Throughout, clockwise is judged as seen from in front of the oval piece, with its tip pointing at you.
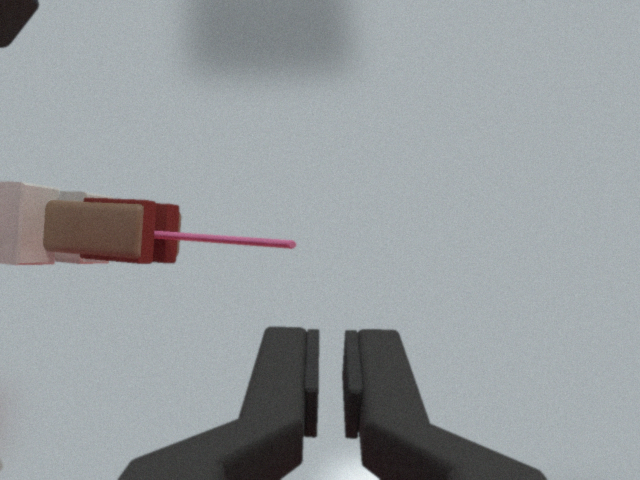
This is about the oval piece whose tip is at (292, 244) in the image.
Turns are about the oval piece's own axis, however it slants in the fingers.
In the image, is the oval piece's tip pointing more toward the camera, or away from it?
Toward
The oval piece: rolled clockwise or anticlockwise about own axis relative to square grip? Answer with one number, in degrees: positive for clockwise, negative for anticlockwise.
0
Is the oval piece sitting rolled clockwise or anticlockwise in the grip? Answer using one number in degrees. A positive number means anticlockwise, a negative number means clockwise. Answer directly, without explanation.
0
